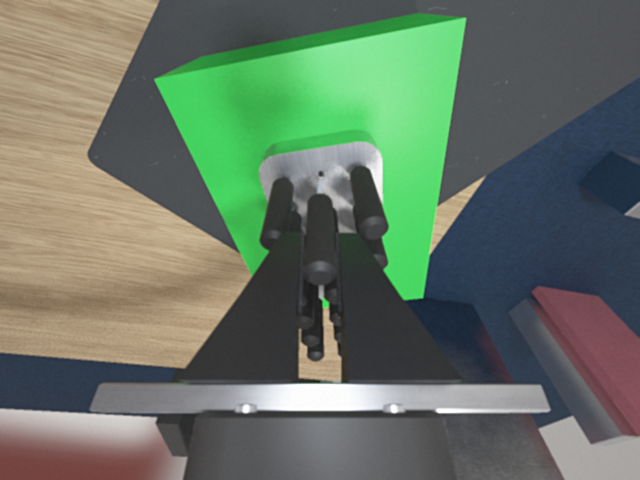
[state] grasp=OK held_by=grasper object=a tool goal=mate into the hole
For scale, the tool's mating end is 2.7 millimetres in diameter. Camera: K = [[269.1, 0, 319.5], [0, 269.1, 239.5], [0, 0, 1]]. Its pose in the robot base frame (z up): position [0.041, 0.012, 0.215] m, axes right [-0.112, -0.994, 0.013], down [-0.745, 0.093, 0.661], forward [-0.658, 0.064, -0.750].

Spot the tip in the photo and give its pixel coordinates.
(320, 180)
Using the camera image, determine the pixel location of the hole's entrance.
(321, 174)
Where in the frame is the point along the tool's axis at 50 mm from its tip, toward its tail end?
(320, 247)
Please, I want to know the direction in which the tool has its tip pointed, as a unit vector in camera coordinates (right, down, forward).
[0.00, -0.66, 0.76]
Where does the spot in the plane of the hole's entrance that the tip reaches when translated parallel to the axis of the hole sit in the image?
(319, 173)
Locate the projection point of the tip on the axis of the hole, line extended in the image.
(321, 180)
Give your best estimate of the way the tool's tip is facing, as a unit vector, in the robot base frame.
[-0.01, -0.01, -1.00]
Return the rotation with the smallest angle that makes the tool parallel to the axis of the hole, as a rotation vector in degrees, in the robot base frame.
[1, 0, 0]
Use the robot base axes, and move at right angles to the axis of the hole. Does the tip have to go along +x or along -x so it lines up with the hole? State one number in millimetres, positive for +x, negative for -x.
-0.5
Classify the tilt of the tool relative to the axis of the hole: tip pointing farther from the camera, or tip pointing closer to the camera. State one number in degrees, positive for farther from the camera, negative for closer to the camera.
0
